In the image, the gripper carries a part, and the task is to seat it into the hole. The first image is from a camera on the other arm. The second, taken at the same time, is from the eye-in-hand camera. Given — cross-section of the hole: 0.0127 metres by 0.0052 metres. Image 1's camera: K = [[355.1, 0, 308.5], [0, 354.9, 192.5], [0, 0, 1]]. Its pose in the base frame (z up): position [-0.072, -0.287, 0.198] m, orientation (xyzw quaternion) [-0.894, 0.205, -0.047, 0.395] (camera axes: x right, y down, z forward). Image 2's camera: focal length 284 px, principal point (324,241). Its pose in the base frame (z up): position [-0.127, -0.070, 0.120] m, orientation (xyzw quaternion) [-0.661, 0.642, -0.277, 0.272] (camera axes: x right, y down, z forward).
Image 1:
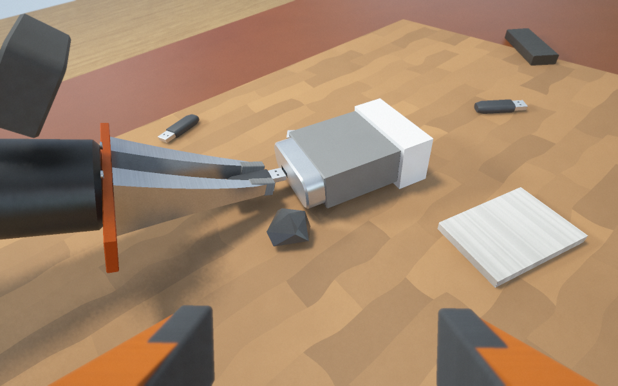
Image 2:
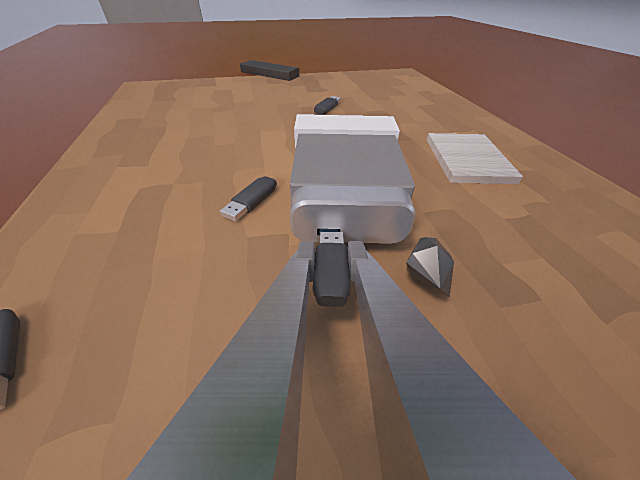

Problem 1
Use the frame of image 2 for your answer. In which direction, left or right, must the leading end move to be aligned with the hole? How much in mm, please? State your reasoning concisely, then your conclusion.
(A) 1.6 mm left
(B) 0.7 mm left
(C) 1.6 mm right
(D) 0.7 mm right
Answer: Leading end at (331,235), hole at (328,232)
Gap along the axis ≈ 1.4 mm
Pushed straight in, it lands at (331,233)
Its miss has a component of 3.0 px right
Scale that way ≈ 1.85 px/mm
Offset = 3.0 / 1.85 = 1.6 mm
Answer: A

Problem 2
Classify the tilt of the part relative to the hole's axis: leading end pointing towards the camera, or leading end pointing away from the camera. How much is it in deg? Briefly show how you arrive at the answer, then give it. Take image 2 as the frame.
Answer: Leading end at (331,235)
30 mm back along its center line: (331,273)
If it were straight, that would be at (332,279)
The difference has a component of 5.4 px towards the camera
At about 1.38 px/mm, that's 5.4 / 1.38 = 3.9 mm
Its back end leans asin(3.9 / 30) = 7° that way, so its leading end points away from the camera
Answer: away, 7°

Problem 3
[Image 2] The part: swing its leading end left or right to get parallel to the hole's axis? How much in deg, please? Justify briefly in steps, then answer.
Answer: Leading end at (331,235)
30 mm back along its center line: (331,273)
If it were straight, that would be at (332,279)
The difference has a component of 0.8 px left
At about 2.19 px/mm, that's 0.8 / 2.19 = 0.4 mm
Its back end leans asin(0.4 / 30) = 1° that way, so its leading end points right
Answer: left, 1°
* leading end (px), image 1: (283,173)
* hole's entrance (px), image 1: (284,171)
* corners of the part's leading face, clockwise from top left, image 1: (281,167), (286,175), (286,180), (281,172)
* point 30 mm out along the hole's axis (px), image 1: (249,183)
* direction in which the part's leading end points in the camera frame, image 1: [0.92, -0.23, 0.33]
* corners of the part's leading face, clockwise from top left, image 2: (320,231), (342,231), (342,238), (320,238)
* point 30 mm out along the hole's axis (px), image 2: (328,276)
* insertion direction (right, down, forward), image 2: [0.01, -0.70, 0.72]
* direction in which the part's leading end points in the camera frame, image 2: [0.02, -0.60, 0.80]
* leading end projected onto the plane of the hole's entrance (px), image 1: (285,173)

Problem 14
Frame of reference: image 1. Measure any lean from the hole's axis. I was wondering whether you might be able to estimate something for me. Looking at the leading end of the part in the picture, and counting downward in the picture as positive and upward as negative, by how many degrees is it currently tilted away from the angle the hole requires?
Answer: +6°
